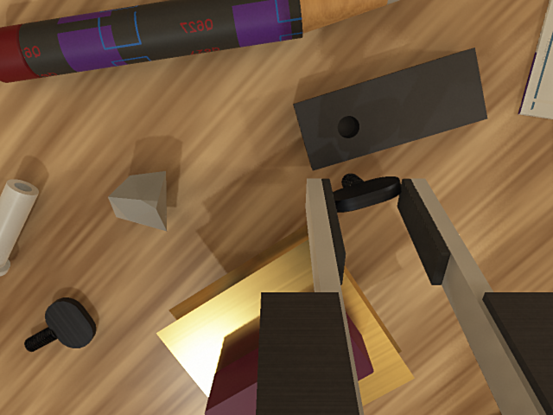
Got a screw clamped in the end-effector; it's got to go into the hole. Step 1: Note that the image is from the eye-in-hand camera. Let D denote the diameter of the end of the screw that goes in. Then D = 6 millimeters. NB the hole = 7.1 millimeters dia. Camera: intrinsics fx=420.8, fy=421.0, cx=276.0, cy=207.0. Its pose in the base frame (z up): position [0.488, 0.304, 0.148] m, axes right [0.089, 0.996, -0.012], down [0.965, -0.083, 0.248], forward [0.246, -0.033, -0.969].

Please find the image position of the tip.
[350, 181]
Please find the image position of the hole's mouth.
[348, 127]
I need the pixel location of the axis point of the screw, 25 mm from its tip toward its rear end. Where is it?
[367, 197]
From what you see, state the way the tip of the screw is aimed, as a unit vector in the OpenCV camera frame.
[-0.02, -0.23, 0.97]
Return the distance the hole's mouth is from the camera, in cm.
14.0 cm
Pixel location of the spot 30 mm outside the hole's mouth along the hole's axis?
[366, 134]
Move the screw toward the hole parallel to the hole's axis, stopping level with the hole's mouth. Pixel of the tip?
[349, 180]
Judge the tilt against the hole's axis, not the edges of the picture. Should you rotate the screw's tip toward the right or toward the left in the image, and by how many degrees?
Toward the right, 2°
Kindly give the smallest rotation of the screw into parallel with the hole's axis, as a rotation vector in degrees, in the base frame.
[2, 1, 0]
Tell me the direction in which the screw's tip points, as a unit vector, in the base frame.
[0.01, -0.03, -1.00]
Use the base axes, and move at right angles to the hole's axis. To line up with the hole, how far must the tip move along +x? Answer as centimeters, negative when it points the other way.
-1.7
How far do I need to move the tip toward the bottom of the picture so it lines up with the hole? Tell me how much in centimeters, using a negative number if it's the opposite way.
-1.7
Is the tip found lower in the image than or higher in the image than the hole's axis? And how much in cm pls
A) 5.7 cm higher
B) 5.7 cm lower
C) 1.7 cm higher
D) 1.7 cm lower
D
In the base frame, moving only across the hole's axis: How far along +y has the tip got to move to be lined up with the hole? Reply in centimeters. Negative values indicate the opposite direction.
0.1
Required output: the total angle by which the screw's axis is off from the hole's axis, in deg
2°
